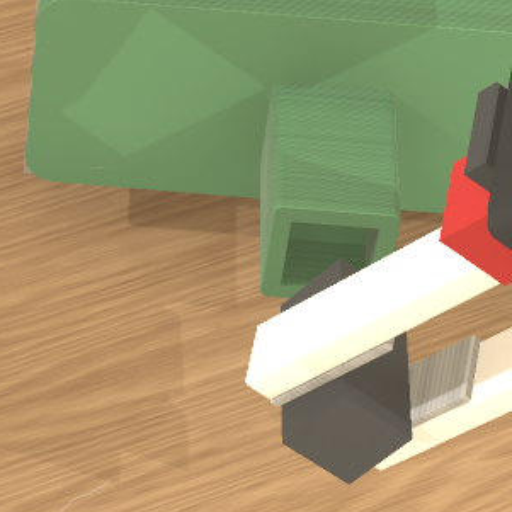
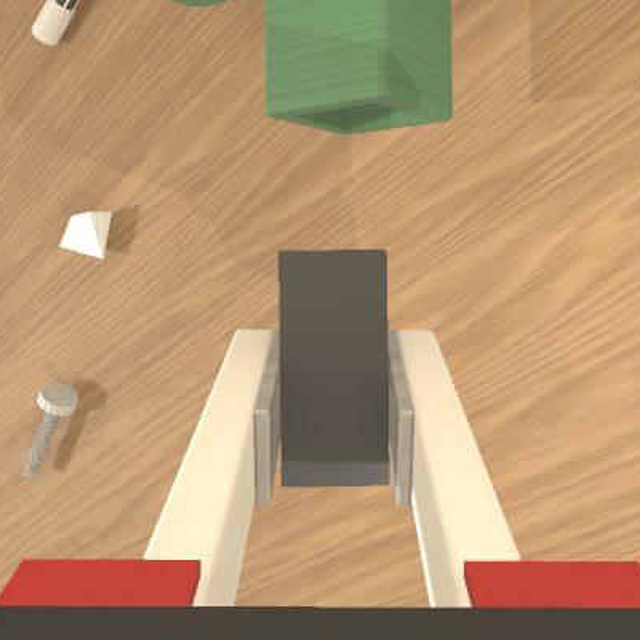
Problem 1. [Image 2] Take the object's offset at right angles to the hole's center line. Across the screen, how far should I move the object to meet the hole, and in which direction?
6 mm to the right
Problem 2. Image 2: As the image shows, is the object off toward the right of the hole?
No
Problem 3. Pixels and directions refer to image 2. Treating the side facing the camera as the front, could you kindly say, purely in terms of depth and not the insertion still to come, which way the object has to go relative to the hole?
Toward the back
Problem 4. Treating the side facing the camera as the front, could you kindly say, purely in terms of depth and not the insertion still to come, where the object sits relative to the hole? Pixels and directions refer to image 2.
In front of it
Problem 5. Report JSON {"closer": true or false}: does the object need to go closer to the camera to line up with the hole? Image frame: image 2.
{"closer": false}
